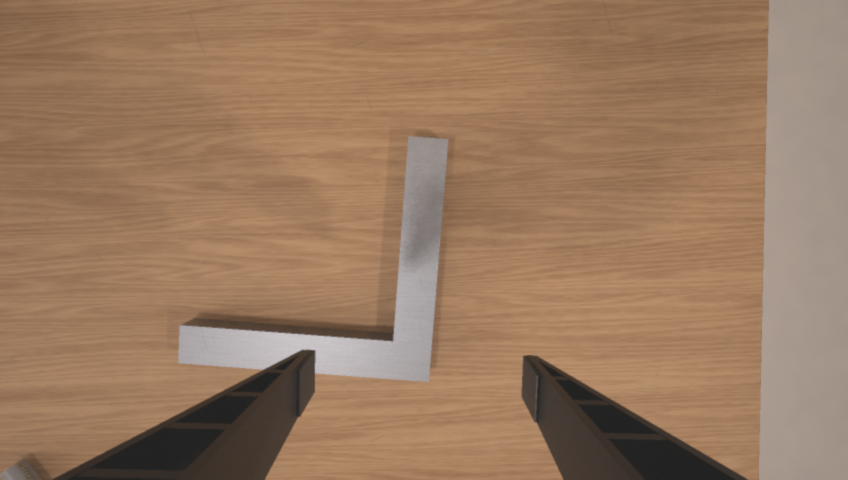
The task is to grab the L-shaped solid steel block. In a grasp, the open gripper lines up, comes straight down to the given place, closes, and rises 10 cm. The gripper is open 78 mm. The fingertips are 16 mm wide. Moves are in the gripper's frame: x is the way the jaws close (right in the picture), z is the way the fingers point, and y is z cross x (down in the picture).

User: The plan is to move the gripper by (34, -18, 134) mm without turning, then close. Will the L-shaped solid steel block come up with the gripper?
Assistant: No

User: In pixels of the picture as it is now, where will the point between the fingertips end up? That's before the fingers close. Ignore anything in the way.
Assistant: (471, 274)

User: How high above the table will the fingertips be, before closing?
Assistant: 6 mm
